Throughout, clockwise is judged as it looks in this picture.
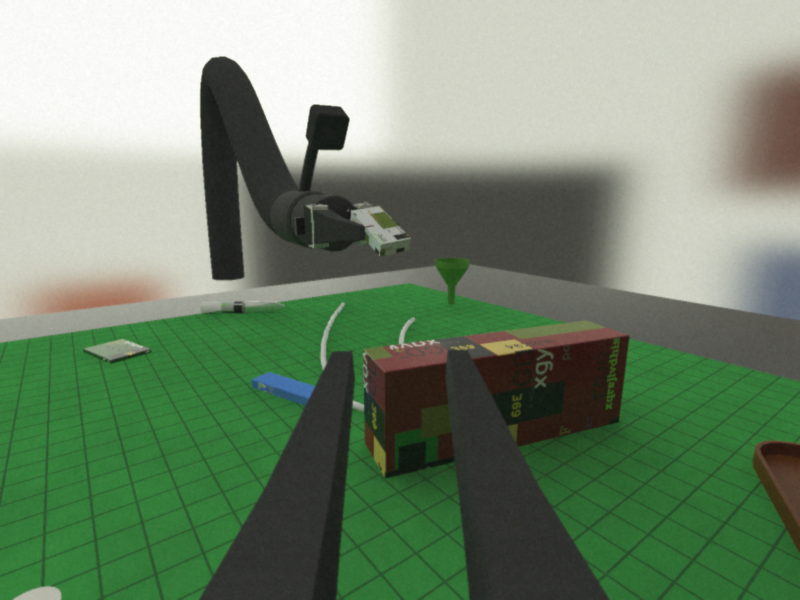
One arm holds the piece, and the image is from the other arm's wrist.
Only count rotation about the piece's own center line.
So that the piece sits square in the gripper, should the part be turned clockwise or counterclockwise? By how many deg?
clockwise, 7°

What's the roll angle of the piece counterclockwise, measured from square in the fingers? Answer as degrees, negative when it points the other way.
7
